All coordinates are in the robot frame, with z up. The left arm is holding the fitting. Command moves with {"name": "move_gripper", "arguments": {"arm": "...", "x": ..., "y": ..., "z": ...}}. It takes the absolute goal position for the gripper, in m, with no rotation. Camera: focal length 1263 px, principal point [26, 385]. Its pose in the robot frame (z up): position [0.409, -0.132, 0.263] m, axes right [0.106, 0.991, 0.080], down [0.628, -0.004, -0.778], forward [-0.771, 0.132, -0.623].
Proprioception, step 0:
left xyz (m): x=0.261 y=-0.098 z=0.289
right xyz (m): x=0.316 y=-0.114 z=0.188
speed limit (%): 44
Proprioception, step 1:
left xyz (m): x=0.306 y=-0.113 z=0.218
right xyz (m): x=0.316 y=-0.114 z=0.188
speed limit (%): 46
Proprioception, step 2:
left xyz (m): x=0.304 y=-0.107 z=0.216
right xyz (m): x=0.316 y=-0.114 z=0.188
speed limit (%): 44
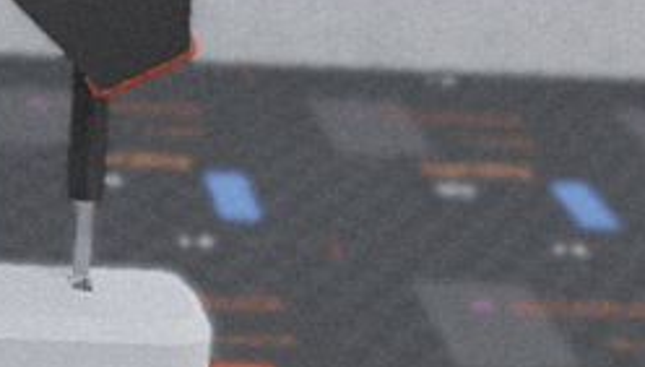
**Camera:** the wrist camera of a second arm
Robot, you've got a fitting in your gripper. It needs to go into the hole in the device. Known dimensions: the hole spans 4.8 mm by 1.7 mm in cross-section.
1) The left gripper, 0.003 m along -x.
{"name": "move_gripper", "arguments": {"arm": "left", "x": 0.301, "y": -0.107, "z": 0.216}}
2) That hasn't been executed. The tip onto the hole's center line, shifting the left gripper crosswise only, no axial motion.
{"name": "move_gripper", "arguments": {"arm": "left", "x": 0.306, "y": -0.107, "z": 0.217}}
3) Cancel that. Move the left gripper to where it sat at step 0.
{"name": "move_gripper", "arguments": {"arm": "left", "x": 0.261, "y": -0.098, "z": 0.289}}
